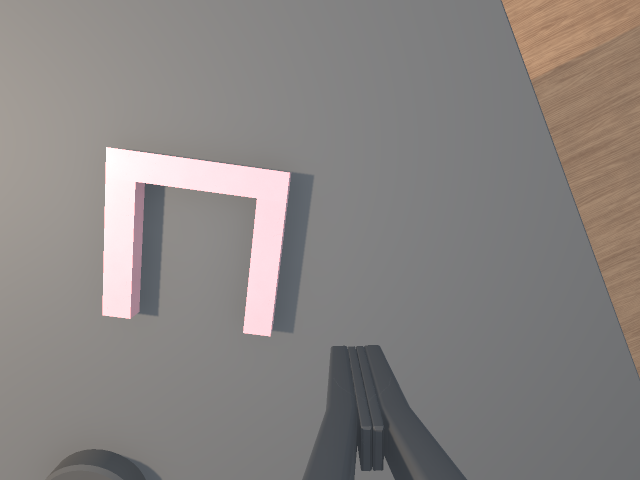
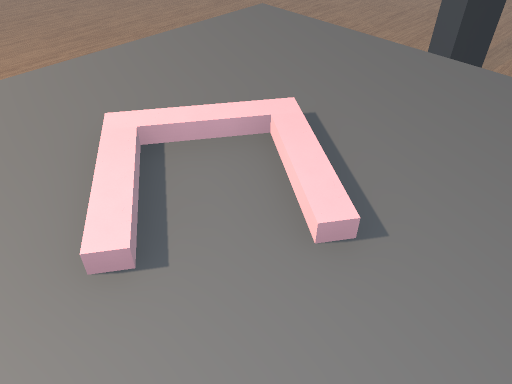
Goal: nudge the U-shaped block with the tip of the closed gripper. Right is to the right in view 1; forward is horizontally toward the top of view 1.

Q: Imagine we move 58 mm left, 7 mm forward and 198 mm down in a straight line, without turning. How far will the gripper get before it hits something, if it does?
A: About 170 mm
